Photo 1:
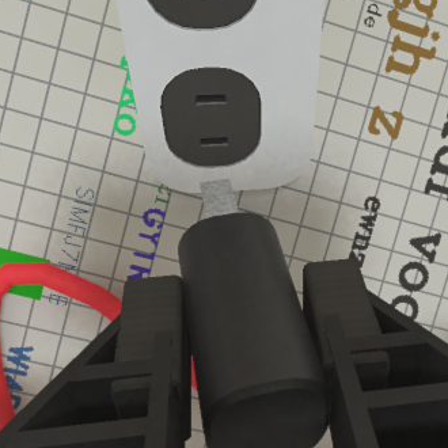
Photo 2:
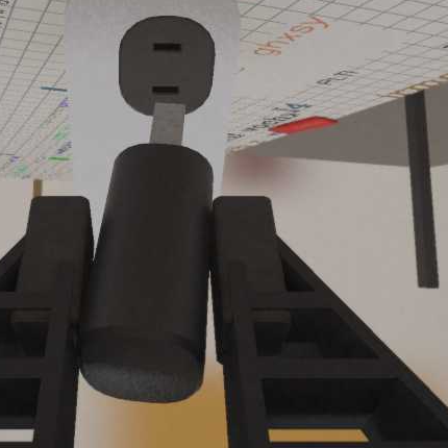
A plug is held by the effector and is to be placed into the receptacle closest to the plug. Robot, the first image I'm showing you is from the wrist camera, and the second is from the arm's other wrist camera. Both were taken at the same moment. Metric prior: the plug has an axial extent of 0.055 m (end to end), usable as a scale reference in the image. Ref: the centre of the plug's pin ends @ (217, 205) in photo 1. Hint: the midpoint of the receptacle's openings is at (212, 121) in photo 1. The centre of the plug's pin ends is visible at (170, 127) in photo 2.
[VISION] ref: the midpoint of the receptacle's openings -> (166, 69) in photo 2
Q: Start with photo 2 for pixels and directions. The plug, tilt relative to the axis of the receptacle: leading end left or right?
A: right
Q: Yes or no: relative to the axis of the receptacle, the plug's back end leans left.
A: yes
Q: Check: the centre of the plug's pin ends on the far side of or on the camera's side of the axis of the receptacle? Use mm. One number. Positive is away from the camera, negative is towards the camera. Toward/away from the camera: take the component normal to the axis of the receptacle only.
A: -2
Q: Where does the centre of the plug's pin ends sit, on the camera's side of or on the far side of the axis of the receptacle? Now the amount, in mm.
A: camera's side, 2 mm
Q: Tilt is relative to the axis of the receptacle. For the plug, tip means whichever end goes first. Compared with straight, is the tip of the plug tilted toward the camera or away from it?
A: The tip is tilted 5° toward the camera.
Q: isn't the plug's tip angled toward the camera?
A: yes
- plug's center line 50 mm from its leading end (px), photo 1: (263, 402)
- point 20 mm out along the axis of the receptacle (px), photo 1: (215, 175)
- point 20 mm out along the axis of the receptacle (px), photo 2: (168, 116)
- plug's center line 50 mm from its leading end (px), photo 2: (143, 341)
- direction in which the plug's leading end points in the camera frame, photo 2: [0.11, -0.68, 0.72]
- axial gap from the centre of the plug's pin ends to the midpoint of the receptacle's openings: 27 mm
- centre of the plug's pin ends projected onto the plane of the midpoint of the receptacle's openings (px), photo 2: (167, 61)
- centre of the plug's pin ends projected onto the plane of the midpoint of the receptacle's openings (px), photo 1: (212, 129)
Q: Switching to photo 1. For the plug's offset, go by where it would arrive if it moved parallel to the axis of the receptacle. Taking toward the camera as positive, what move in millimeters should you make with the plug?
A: 2 mm
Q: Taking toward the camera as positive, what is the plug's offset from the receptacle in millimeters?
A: -2 mm
